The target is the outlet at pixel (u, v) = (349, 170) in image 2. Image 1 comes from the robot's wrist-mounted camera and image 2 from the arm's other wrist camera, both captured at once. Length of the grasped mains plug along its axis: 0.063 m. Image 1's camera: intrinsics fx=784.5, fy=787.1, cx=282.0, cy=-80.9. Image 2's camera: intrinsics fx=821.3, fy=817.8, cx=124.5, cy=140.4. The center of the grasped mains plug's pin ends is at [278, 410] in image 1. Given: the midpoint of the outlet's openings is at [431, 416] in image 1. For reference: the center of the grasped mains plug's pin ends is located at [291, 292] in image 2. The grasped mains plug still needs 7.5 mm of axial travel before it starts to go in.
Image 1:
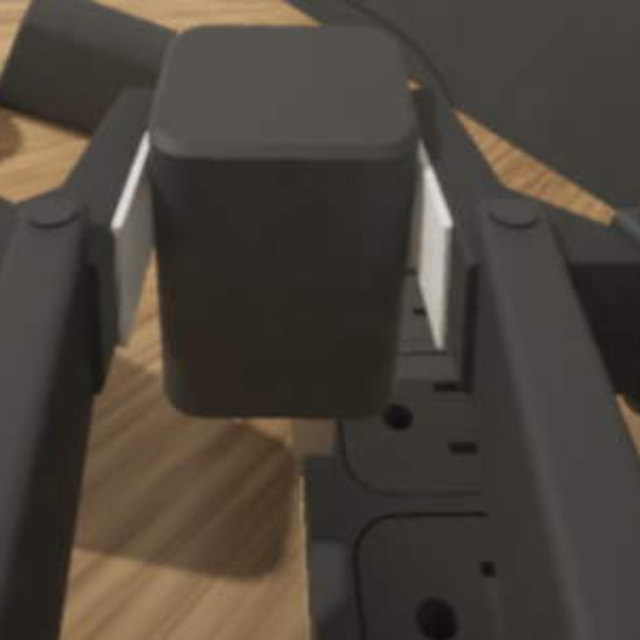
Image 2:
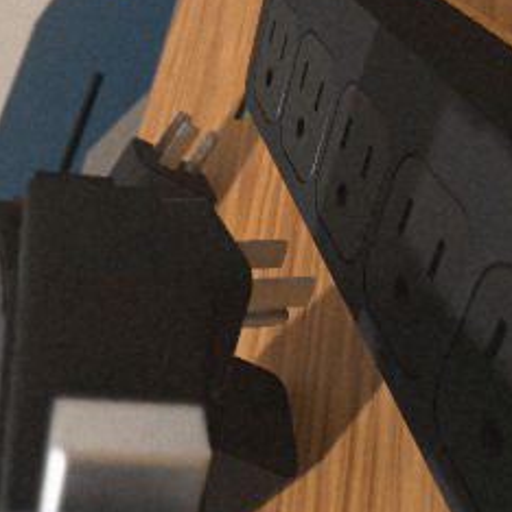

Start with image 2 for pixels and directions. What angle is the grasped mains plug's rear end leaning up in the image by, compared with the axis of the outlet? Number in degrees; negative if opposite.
-5.2
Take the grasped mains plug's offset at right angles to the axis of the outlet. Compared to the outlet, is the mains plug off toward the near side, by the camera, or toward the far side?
Toward the far side, 8.0 mm.
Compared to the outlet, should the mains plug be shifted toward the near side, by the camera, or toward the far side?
Toward the near side, 8.0 mm.
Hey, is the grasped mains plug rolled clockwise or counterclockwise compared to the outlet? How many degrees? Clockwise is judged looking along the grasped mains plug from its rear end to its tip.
clockwise, 1.0°
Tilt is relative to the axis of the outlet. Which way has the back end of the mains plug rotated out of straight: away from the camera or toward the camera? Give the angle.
Toward the camera, 9.8°
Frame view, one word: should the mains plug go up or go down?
up
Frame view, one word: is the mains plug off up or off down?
down
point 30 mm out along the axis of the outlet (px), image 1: [438, 258]
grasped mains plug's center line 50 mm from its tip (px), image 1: [282, 157]
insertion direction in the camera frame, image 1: [0.00, 0.98, 0.20]
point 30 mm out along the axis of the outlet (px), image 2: [203, 156]
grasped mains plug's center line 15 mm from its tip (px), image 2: [225, 294]
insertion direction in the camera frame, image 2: [0.99, 0.10, 0.13]
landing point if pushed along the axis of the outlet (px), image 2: [326, 294]
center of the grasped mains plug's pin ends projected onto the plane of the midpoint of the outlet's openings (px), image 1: [278, 450]
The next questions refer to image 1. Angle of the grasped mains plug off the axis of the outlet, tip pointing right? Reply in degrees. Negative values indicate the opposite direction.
-2.0
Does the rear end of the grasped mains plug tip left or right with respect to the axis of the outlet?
right
